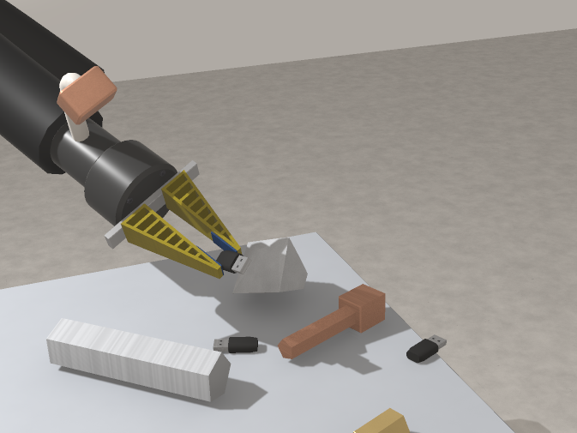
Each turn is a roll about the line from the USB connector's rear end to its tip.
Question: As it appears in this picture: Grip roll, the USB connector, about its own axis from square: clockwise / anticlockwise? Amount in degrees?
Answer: 18.6° anticlockwise
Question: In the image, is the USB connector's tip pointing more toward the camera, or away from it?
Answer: toward
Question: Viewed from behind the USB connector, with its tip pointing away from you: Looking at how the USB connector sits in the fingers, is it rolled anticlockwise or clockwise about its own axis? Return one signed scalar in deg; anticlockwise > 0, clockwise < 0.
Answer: -18.6
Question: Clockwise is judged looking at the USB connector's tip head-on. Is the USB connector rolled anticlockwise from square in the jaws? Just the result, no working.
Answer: yes
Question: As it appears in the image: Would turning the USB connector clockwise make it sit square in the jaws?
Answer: yes
